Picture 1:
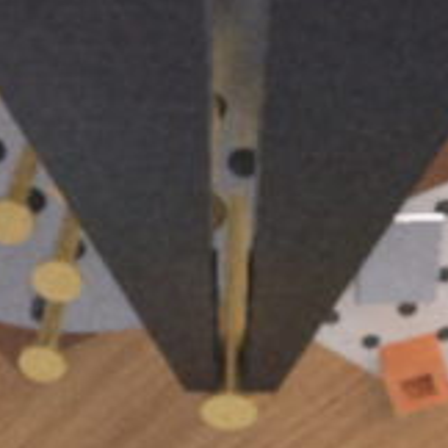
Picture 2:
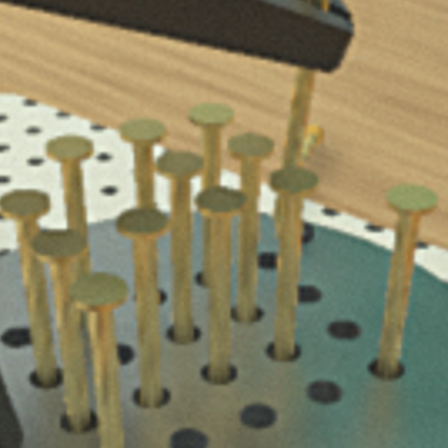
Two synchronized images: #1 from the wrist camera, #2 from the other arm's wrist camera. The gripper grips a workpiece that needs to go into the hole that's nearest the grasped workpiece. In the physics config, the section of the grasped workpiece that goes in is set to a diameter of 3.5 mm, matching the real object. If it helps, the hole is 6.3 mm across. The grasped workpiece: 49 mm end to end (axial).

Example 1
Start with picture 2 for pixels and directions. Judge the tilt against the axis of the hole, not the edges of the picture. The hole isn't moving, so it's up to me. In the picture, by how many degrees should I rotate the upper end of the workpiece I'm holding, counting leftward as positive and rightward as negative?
6°
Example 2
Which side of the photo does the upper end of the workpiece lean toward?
The right.
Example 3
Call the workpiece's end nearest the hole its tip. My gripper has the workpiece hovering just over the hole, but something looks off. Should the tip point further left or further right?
Further right.
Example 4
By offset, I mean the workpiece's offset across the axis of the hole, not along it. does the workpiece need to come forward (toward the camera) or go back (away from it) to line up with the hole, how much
back, 1.0 mm
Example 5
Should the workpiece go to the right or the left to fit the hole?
It should go to the left.
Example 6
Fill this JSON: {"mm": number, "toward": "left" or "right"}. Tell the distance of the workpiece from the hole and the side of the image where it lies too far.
{"mm": 1.4, "toward": "right"}
